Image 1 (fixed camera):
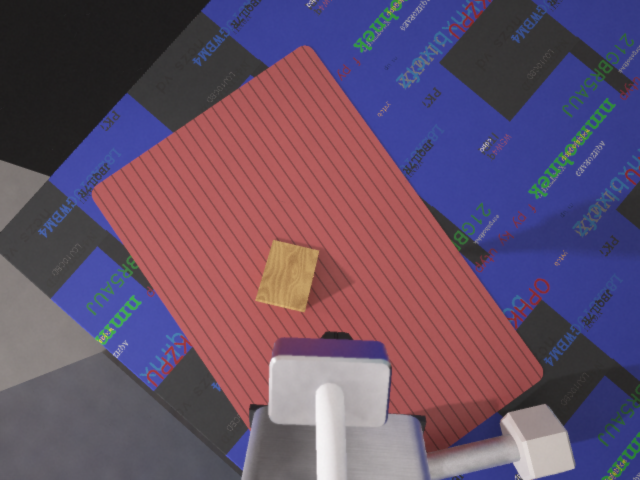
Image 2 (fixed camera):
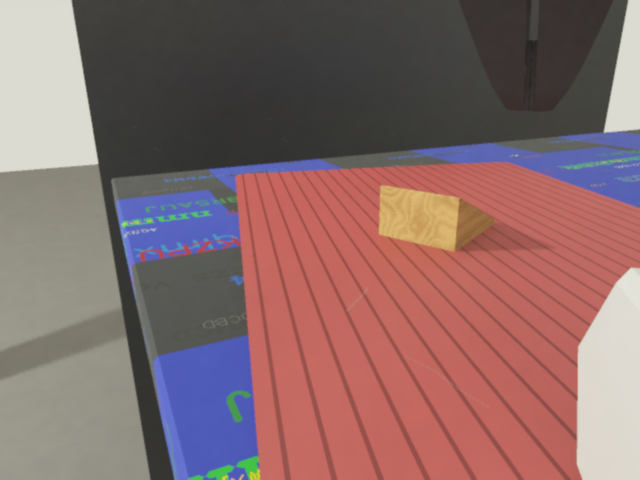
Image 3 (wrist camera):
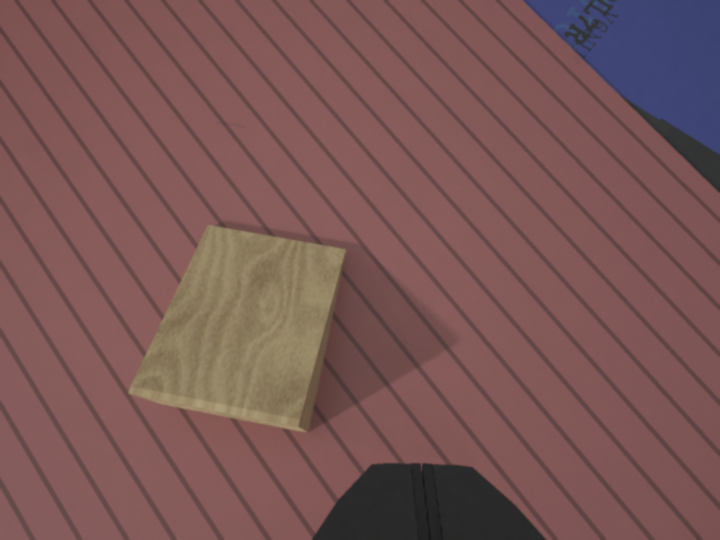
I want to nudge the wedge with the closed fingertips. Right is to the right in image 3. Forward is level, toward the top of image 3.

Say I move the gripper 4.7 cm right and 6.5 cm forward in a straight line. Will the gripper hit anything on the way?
No.
